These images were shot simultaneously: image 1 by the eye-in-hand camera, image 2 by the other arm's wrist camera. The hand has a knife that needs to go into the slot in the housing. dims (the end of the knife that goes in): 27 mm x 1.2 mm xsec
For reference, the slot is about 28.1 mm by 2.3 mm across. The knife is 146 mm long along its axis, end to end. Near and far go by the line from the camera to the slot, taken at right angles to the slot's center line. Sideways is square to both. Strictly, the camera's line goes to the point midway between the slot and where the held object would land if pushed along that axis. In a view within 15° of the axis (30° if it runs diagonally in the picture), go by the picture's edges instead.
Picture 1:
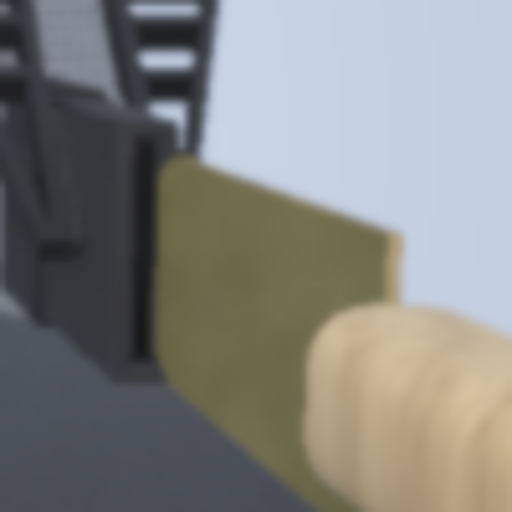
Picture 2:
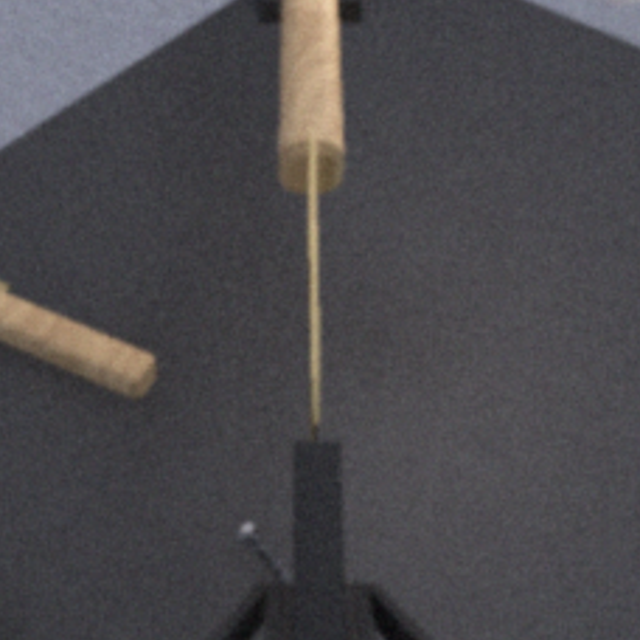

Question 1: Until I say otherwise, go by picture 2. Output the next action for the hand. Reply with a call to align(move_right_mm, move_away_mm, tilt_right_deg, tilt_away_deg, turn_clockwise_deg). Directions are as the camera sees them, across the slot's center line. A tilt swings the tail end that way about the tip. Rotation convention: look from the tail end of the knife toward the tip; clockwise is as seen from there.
align(0.1, 0.1, 0, 0, 0)
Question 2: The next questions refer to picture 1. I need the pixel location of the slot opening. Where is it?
(145, 252)
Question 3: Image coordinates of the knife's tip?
(160, 260)
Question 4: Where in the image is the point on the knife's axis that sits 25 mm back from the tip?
(221, 297)
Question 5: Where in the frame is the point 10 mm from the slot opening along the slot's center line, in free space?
(166, 265)
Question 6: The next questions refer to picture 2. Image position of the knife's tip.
(315, 458)
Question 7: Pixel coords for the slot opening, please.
(315, 493)
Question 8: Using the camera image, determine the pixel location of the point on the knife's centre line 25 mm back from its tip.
(313, 342)
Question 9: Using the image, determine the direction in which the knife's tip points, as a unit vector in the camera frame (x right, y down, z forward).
[0.00, 0.71, -0.70]
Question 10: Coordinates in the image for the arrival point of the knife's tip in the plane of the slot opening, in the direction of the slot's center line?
(315, 493)
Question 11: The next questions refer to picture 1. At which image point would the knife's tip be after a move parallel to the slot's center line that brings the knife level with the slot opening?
(146, 252)
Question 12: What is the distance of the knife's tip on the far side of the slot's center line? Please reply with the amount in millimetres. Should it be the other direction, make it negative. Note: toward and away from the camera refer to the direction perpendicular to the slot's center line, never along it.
0.0
